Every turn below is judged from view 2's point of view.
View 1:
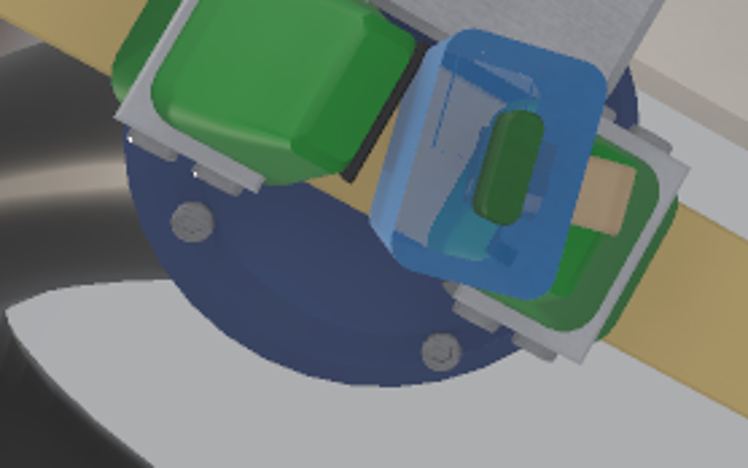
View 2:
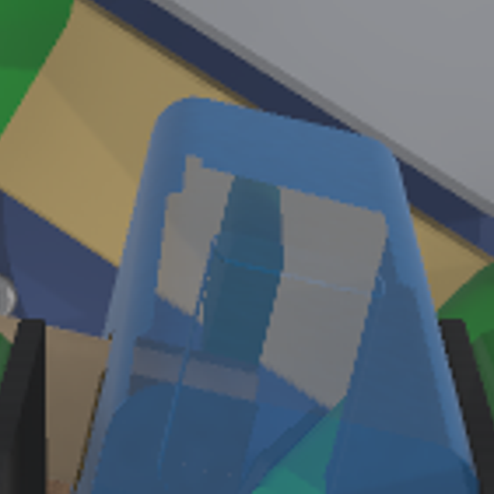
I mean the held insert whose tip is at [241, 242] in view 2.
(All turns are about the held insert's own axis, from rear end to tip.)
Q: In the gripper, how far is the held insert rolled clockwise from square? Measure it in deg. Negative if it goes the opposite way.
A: +14

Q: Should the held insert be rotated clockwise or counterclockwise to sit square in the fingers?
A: Counterclockwise
